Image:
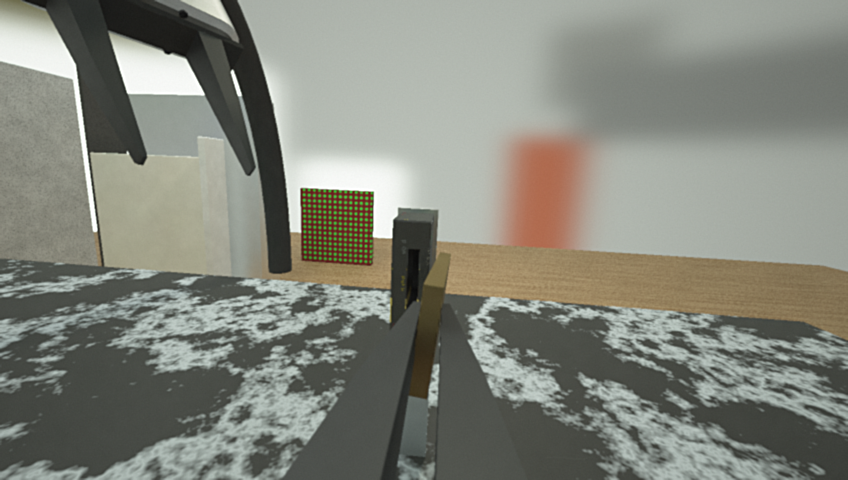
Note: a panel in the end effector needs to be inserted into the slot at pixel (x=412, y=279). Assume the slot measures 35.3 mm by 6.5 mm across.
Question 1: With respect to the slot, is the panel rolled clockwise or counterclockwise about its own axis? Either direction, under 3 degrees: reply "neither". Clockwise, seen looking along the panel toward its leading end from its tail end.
Clockwise

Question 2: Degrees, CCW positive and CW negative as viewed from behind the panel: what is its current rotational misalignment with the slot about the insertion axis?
-5°

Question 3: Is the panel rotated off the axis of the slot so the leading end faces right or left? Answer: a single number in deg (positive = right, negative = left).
3

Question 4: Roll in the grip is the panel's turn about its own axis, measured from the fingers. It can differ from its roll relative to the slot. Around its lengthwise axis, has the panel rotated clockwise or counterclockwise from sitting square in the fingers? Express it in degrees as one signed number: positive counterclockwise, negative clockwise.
-5

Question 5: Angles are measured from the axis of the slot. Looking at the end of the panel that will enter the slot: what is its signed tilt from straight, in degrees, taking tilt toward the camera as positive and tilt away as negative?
-6°

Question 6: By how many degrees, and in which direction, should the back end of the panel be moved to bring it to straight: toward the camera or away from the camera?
6°, away from the camera

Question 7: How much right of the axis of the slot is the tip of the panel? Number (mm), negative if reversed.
16.1

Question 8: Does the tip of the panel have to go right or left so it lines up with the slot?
Left
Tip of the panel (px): [441, 283]
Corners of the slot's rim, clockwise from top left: [408, 249], [419, 249], [417, 309], [405, 308]
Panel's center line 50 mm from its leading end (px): [434, 307]
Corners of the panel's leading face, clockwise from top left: [440, 252], [451, 253], [441, 315], [431, 313]
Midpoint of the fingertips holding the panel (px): [431, 310]
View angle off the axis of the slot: 18 degrees
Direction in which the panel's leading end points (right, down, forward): [0.12, -0.07, 0.99]
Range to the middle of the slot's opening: 20.2 cm
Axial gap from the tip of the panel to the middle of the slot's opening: 5.5 mm
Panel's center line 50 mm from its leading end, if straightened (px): [439, 320]
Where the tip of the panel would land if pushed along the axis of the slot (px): [441, 280]
